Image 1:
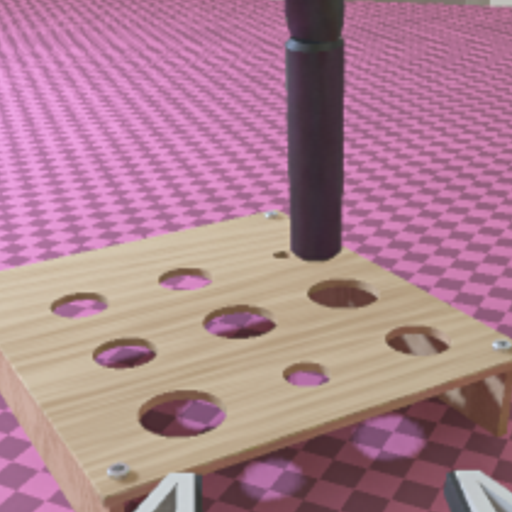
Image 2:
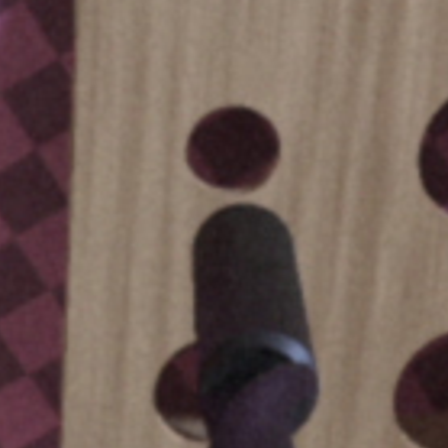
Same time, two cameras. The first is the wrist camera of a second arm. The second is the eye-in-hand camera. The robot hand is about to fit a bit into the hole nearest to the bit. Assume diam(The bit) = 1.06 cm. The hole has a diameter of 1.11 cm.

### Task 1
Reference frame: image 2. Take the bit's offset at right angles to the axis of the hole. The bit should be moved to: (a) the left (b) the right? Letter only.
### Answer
b

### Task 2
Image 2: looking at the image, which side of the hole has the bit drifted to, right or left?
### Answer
left

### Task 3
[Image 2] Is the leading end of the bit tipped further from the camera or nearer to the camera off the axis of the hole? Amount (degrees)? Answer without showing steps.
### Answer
6.6° further

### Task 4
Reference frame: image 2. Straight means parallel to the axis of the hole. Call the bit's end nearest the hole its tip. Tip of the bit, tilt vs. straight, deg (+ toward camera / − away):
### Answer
-6.6°

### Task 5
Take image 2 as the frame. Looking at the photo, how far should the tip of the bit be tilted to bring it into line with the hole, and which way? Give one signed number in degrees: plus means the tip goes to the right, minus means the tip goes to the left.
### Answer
-3.1°

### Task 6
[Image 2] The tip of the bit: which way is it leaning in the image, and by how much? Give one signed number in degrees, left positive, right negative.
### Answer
-3.1°

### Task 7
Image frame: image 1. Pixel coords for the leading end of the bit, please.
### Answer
(316,252)

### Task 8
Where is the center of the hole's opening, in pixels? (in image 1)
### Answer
(307,374)

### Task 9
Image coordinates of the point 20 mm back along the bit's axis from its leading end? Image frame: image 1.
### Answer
(315,159)

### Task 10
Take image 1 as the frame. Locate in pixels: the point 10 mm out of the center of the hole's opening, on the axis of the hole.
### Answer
(307,334)

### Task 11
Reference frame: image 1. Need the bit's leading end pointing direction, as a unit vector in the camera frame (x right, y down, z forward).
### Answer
[0.07, 0.79, 0.61]

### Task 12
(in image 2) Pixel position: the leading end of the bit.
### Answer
(242,249)

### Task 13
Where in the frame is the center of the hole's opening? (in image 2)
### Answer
(232,151)

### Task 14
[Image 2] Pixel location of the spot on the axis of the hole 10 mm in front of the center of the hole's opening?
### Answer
(243,181)

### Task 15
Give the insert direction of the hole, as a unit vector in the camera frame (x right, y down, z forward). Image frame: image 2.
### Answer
[-0.02, -0.41, 0.91]

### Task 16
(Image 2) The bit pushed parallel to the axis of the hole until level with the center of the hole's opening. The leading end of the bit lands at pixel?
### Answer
(212,153)

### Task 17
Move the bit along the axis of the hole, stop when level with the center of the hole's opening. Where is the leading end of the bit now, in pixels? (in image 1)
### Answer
(314,378)

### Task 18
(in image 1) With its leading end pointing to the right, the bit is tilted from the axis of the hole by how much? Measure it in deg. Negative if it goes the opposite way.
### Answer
+1.4

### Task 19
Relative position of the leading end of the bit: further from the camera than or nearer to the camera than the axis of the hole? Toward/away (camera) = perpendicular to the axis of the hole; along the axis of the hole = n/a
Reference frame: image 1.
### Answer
Nearer

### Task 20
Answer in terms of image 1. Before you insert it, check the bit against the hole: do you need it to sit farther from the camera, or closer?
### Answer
Farther
